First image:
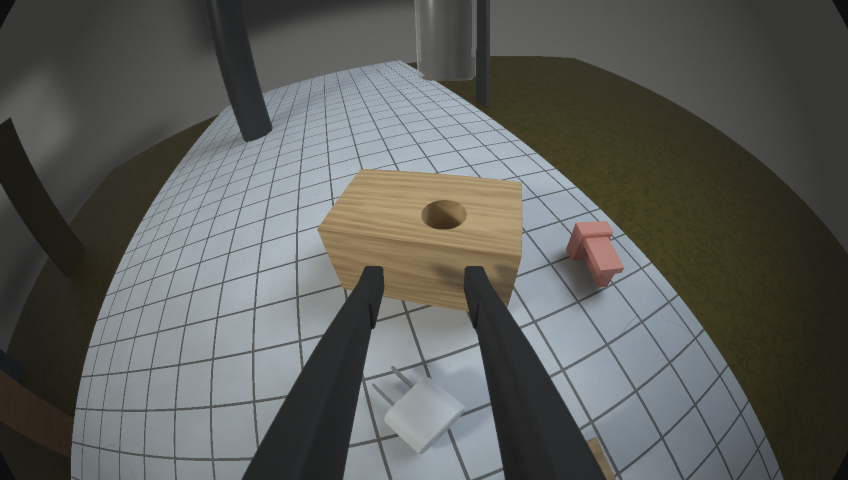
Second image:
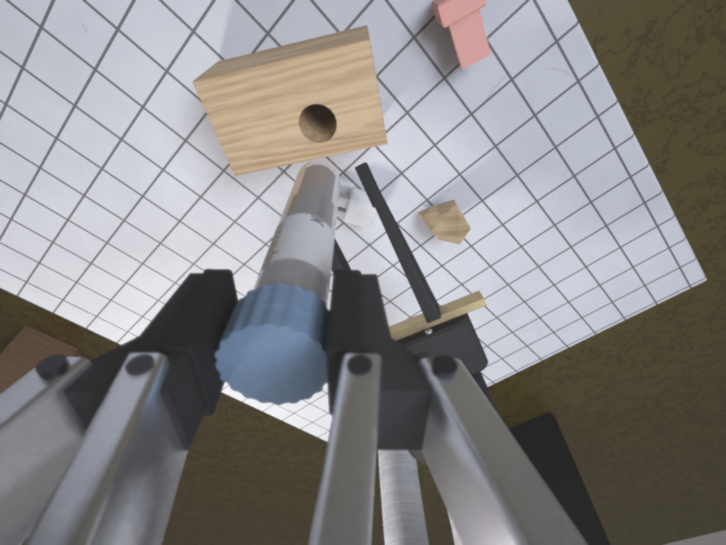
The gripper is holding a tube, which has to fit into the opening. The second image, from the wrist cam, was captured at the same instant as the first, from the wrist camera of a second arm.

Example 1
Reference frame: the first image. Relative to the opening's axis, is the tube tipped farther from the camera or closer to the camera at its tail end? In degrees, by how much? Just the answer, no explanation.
5° farther
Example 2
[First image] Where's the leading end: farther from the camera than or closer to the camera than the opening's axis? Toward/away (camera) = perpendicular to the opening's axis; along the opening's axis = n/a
Closer
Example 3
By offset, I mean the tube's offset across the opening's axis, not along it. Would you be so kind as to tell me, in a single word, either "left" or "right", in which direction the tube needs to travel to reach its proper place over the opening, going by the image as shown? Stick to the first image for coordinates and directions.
left
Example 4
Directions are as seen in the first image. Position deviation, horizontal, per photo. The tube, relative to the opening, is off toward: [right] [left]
Right
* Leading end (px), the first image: (446,77)
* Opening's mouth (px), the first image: (443,214)
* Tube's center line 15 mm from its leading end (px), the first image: (446,36)
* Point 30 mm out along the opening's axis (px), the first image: (442,161)
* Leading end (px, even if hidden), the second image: (318,181)
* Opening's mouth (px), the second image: (317,123)
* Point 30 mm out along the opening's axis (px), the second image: (313,142)
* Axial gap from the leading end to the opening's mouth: 69 mm
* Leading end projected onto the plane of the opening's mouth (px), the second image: (326,130)
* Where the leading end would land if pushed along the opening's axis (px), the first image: (450,221)
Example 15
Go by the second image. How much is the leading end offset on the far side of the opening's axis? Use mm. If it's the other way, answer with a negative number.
2
